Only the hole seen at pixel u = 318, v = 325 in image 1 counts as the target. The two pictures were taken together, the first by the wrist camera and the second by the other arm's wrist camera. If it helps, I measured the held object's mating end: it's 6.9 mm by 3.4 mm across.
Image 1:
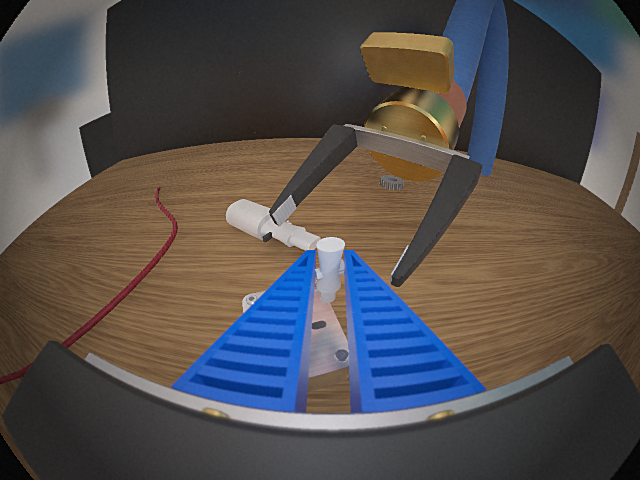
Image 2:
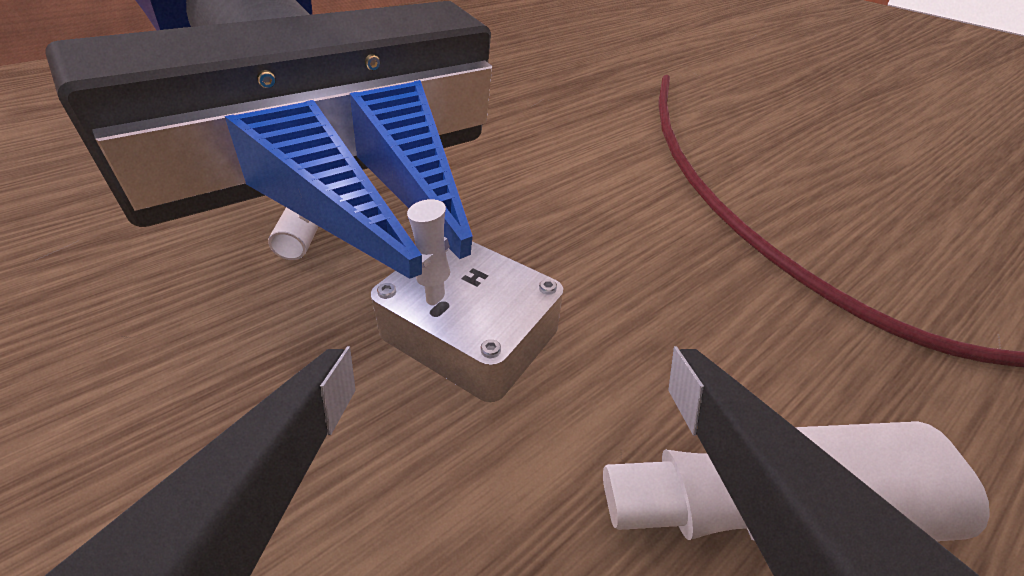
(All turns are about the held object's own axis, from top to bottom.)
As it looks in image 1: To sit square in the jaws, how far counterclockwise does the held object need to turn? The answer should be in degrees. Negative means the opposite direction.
-19.4
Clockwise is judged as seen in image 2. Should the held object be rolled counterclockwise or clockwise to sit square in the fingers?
clockwise
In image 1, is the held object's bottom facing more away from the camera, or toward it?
away
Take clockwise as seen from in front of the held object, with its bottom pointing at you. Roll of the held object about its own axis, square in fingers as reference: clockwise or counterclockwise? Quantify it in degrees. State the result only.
clockwise, 19.4°
